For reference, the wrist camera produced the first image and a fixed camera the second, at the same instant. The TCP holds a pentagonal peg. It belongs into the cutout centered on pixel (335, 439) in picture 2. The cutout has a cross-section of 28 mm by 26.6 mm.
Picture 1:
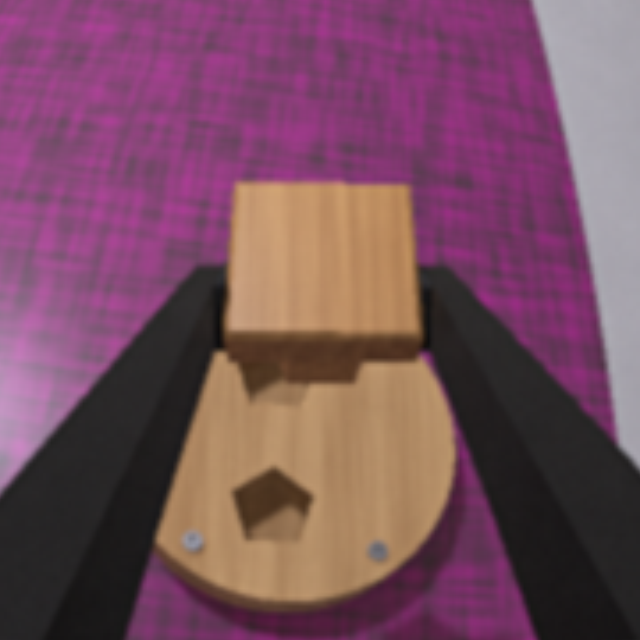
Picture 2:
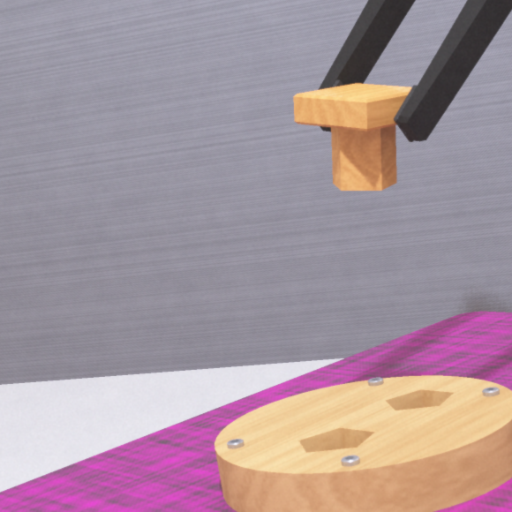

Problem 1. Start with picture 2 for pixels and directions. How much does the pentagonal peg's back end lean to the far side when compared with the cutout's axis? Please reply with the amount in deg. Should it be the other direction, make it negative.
-5.1

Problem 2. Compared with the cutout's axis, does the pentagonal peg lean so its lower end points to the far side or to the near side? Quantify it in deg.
5.1 degrees to the far side

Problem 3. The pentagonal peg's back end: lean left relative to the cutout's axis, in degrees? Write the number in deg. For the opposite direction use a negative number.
-7.6

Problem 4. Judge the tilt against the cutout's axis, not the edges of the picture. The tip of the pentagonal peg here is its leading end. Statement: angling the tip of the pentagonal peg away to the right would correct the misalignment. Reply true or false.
true

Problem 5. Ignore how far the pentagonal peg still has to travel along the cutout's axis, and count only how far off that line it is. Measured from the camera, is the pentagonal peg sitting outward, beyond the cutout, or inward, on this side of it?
Outward
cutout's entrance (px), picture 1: (276, 372)
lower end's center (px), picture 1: (320, 343)
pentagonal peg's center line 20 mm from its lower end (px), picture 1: (321, 296)
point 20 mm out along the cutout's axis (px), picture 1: (284, 343)
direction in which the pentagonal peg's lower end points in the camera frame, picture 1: [0.02, 0.54, 0.84]
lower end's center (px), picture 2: (363, 185)
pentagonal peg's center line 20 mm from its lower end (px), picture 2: (362, 131)
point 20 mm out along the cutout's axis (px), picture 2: (326, 384)
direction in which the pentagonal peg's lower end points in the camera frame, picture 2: [0.05, 0.98, 0.18]
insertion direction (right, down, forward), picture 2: [0.17, 0.98, 0.08]
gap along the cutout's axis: 85.4 mm
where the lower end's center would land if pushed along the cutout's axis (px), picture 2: (401, 407)
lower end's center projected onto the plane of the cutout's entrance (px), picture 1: (274, 476)

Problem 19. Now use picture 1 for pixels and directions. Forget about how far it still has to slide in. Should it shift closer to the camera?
No

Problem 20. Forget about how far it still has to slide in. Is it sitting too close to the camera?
Yes
